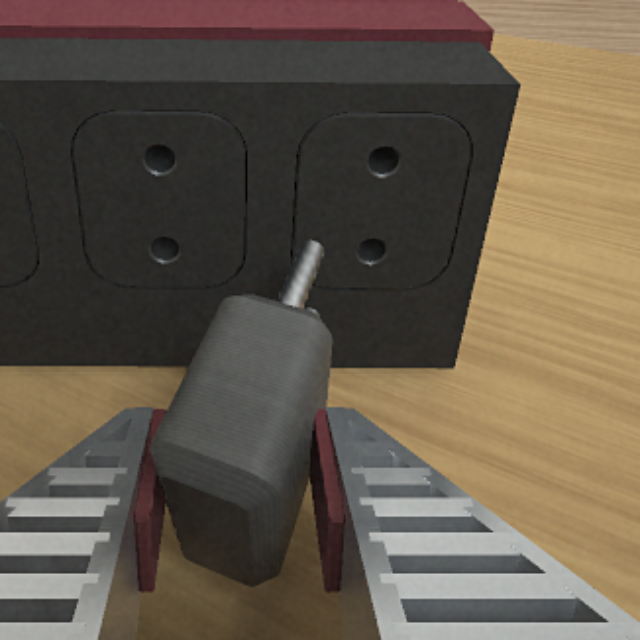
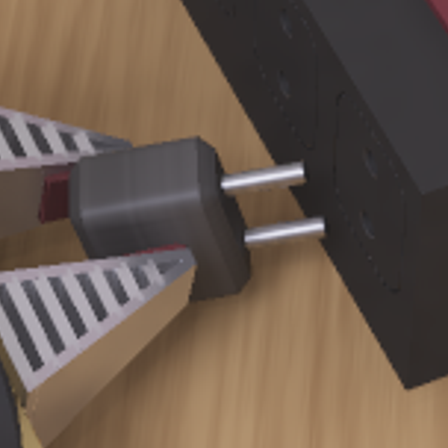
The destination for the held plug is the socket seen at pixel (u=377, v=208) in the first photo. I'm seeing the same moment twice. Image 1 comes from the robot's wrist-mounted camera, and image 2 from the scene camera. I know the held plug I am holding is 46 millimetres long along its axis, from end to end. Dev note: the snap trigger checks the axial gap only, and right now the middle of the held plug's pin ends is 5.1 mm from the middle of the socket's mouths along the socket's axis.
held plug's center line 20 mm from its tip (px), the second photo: x=218, y=216
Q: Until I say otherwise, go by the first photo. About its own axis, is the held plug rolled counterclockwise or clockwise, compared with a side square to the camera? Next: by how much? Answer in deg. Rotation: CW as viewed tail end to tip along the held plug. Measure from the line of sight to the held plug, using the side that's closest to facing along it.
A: 11° counterclockwise
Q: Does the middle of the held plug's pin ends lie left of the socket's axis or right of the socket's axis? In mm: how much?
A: 14.4 mm left
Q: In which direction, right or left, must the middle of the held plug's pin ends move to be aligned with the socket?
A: right
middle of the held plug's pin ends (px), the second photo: x=317, y=199
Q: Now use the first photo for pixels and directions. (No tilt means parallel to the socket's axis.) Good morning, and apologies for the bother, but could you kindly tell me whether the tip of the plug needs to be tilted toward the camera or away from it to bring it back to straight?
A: Away
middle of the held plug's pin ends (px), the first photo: x=311, y=281
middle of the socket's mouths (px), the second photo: x=368, y=193
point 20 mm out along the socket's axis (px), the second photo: x=273, y=227
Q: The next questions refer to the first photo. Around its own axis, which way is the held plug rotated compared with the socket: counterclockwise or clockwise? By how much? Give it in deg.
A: 1° counterclockwise
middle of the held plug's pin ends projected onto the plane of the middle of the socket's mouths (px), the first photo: x=309, y=264
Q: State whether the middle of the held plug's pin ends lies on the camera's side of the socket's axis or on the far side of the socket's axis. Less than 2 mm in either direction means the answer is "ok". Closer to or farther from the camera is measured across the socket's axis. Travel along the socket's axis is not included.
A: far side
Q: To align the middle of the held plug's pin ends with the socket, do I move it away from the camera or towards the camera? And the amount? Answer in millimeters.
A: 9.0 mm towards
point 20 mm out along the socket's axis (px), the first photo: x=401, y=278
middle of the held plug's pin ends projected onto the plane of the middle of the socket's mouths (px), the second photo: x=341, y=190
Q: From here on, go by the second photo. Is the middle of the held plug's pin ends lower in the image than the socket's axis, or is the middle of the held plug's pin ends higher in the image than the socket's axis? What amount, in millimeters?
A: 2.4 mm higher
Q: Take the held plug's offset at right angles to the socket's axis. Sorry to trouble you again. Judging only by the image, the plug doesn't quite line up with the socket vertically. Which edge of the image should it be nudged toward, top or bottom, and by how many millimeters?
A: Bottom, 2.4 mm
